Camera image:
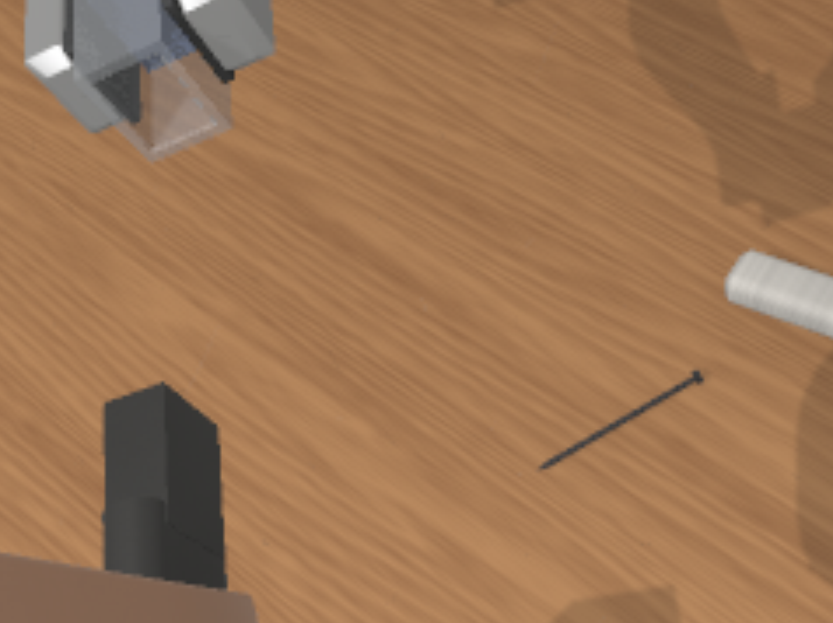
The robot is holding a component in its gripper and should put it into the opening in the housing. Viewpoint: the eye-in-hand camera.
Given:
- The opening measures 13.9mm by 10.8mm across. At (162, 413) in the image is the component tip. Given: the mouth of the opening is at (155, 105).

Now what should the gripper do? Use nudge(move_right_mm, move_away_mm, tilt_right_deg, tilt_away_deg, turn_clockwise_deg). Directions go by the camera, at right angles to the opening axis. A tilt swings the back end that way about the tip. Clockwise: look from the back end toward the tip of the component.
nudge(0.2, 0.2, 0, 0, 0)

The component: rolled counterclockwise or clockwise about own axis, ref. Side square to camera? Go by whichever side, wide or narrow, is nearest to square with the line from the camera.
Counterclockwise
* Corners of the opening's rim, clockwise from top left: (93, 85), (157, 55), (214, 124), (153, 150)
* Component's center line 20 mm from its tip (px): (166, 552)
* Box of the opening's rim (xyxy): [93, 55, 214, 150]
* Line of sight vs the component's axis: 58 deg

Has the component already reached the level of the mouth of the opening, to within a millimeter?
No
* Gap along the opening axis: 51.4 mm
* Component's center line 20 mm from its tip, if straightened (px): (166, 552)
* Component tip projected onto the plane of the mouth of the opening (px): (154, 104)
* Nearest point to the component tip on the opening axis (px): (163, 414)
